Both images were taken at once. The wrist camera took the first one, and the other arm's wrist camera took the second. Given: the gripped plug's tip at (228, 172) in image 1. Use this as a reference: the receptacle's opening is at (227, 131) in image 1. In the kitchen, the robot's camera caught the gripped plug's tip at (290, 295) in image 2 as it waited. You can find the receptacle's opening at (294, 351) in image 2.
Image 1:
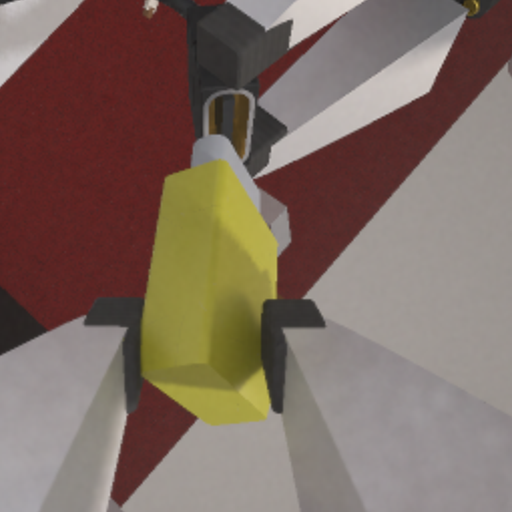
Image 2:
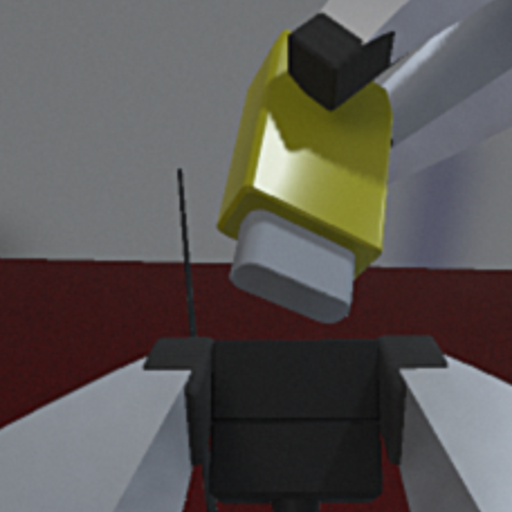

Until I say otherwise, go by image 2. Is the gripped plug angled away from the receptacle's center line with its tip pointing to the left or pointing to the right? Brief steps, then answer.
Tip at (290, 295)
30 mm back along its center line: (311, 164)
If it were straight, that would be at (290, 137)
The difference has a component of 21.2 px to the right
At about 5.48 px/mm, that's 21.2 / 5.48 = 3.9 mm
Its rear end leans asin(3.9 / 30) = 7° that way, so its tip points to the left
Final answer: Left
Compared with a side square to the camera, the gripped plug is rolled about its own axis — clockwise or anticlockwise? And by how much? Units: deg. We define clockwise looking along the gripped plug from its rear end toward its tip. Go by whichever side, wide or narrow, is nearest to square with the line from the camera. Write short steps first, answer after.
Across its tip, its midline runs from (233, 270) to (344, 318)
Square to the camera, that would run from (228, 285) to (353, 305)
So it's rolled about 23° anticlockwise
Final answer: 23 degrees anticlockwise
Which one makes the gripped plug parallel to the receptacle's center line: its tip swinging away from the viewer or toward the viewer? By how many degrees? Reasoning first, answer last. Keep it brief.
Tip at (290, 295)
30 mm back along its center line: (311, 164)
If it were straight, that would be at (290, 137)
The difference has a component of 22.3 px away from the viewer
At about 3.39 px/mm, that's 22.3 / 3.39 = 6.6 mm
Its rear end leans asin(6.6 / 30) = 13° that way, so its tip points toward the viewer
Final answer: 13 degrees away
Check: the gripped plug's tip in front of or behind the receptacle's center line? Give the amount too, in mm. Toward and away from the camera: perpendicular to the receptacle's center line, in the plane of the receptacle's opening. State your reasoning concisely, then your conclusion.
Image 2: tip at (290, 295), receptacle at (294, 351)
Image 1: tip at (228, 172), receptacle at (227, 131)
Let g be the gap along the axis, d the offset away from image 2's camera, and s the offset to the right in image 2
s ≈ -0.6 mm
In image 2 it looks 9.3 mm out along the axis: 0.95 g - 0.3 d = 9.3
In image 1 it looks -1.5 mm across the axis (right is positive): -0.98 d + 0.17 s = -1.5
Solving: g = 10.2 mm, d = 1.4 mm
Final answer: 1.4 mm behind
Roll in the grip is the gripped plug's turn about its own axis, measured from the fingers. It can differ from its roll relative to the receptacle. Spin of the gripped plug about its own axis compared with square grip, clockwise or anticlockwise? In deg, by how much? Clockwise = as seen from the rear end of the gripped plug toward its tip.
28 degrees anticlockwise
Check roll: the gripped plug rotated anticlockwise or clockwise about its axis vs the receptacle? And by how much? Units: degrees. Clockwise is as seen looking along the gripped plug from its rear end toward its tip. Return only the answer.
28 degrees anticlockwise
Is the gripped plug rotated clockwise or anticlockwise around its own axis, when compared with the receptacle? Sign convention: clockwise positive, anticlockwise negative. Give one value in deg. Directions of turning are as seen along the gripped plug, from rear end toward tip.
-28
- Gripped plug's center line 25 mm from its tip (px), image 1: (219, 266)
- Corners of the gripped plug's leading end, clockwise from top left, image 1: (188, 141), (223, 129), (264, 199), (232, 208)
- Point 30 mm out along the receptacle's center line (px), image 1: (250, 250)
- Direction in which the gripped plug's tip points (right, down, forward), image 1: [0.08, -0.87, 0.48]
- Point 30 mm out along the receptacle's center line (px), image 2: (293, 184)
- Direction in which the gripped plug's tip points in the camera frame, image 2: [-0.13, 0.90, -0.43]
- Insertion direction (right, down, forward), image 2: [0.00, 0.98, -0.22]
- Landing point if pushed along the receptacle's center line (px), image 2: (291, 353)
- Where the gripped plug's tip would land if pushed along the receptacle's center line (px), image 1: (221, 134)
